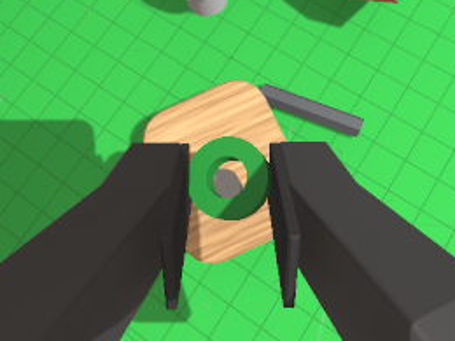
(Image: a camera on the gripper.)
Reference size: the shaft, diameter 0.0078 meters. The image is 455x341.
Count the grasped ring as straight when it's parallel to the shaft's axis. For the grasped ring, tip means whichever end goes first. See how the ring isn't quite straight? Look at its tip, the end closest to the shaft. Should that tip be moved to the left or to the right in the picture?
Left
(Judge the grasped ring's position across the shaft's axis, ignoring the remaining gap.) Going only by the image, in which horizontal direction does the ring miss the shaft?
Rightward
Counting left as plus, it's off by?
-2.9 mm
